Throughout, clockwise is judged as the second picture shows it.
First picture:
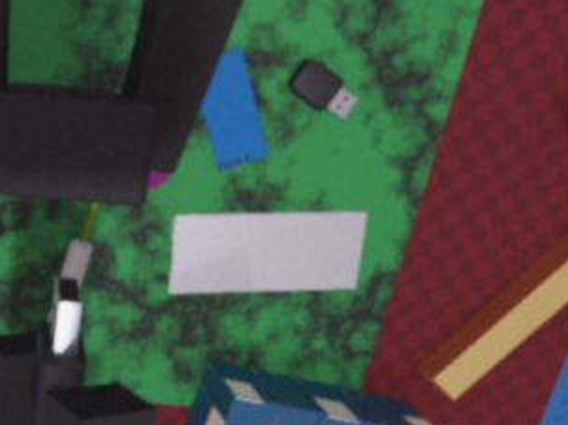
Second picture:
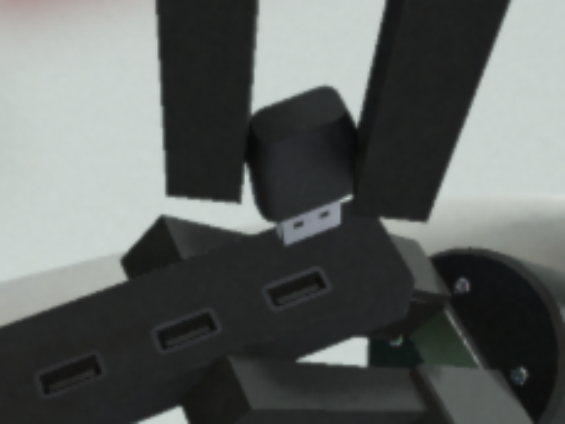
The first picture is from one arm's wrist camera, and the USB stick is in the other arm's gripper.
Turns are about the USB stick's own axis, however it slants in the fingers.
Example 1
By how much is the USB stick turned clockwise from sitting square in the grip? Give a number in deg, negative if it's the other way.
-26
